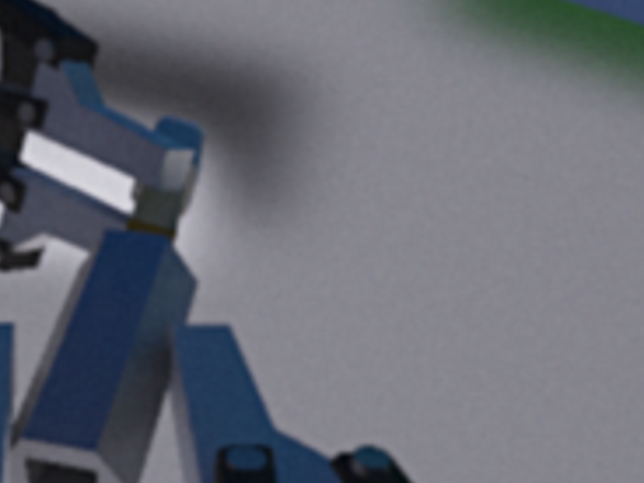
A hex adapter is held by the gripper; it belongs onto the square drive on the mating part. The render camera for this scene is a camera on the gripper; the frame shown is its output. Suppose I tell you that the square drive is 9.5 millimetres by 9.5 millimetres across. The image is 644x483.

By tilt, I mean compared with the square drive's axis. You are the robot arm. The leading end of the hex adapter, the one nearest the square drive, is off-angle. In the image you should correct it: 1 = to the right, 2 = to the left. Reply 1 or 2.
2
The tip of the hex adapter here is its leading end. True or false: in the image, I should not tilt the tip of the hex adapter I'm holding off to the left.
False
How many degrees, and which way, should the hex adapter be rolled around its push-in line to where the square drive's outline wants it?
14° clockwise.
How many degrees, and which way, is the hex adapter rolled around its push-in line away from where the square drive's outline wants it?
14° counterclockwise.
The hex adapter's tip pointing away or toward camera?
toward
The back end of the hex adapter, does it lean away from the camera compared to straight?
Yes
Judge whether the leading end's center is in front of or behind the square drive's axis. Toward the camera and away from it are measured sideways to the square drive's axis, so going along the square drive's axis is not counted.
In front
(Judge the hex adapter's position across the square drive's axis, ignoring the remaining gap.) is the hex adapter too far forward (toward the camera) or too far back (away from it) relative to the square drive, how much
too far forward, 2 mm
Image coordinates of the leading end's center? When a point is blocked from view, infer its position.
(139, 272)
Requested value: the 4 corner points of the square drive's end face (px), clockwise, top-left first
(128, 216), (178, 232), (163, 279), (114, 264)
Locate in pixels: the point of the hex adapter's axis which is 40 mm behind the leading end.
(69, 468)
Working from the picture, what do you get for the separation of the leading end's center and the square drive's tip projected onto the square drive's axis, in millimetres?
23 mm
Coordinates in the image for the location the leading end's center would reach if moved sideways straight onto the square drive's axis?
(135, 286)
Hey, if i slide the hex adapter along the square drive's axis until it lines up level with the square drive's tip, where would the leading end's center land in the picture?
(149, 236)
